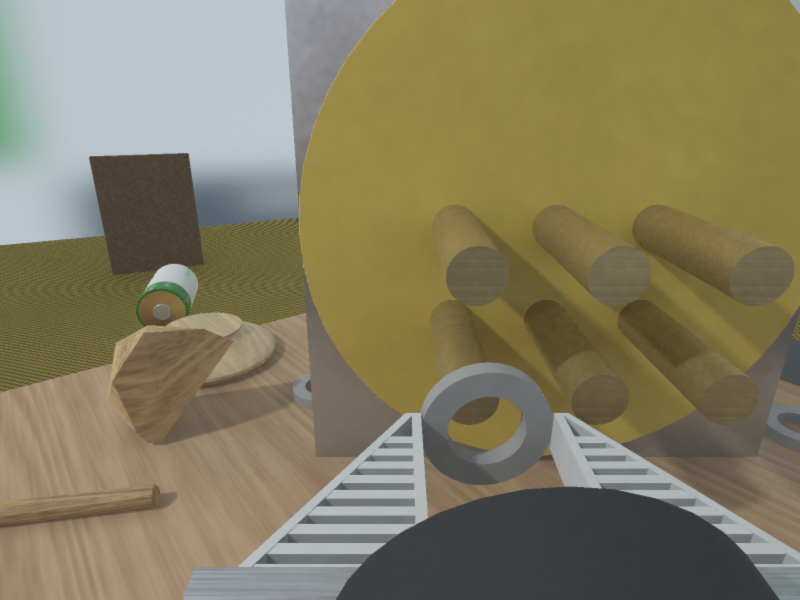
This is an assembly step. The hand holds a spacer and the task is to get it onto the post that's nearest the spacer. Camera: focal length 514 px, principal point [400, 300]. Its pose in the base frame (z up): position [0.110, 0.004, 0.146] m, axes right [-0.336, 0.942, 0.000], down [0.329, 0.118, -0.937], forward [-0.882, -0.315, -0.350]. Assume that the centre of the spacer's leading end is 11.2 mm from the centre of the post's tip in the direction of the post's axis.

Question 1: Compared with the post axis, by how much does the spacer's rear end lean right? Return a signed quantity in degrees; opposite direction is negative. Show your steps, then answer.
Leading end at [482, 418]
10 mm back along its center line: [490, 442]
If it were straight, that would be at [489, 442]
The difference has a component of 1.7 px right
At about 4.14 px/mm, that's 1.7 / 4.14 = 0.4 mm
Its rear end leans asin(0.4 / 10) = 2° that way, so its leading end points left
Answer: +2

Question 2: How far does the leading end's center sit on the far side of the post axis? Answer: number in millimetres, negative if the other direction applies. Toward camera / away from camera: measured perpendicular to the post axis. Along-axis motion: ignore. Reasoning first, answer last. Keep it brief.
Leading end at [482, 418], post at [470, 400]
Gap along the axis ≈ 11.2 mm
Pushed straight on, it lands at [476, 396]
Its miss has a component of 2.4 px to the near side
Scale that way ≈ 3.07 px/mm
Offset = 2.4 / 3.07 = 0.8 mm
Answer: -0.8

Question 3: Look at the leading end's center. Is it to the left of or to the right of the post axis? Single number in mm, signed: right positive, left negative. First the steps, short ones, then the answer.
Leading end at [482, 418], post at [470, 400]
Gap along the axis ≈ 11.2 mm
Pushed straight on, it lands at [476, 396]
Its miss has a component of 7.1 px right
Scale that way ≈ 3.56 px/mm
Offset = 7.1 / 3.56 = 2.0 mm
Answer: +2.0

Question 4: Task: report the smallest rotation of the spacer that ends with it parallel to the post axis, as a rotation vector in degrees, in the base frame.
[0, 0, -2]

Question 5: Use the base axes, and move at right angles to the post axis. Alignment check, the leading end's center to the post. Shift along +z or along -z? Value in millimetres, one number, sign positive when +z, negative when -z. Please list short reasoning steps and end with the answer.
Move right ≈ -2.0 mm, along [-0.32, 0.91, 0.26]
Move to the far side ≈ 0.8 mm, along [-0.09, 0.25, -0.97]
z: -2.0 × 0.26 + 0.8 × -0.97 = -1.3 mm
Answer: -1.3

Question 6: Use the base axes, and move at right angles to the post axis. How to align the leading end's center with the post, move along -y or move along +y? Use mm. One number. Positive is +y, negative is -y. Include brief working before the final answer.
Move right ≈ -2.0 mm, along [-0.32, 0.91, 0.26]
Move to the far side ≈ 0.8 mm, along [-0.09, 0.25, -0.97]
y: -2.0 × 0.91 + 0.8 × 0.25 = -1.6 mm
Answer: -1.6

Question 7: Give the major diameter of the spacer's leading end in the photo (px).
128 px

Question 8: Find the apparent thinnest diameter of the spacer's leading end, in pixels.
107 px

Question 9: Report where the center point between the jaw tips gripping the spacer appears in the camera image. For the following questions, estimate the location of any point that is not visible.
[485, 429]

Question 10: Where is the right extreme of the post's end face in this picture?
[498, 393]

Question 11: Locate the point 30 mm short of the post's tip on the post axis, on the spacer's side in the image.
[487, 470]
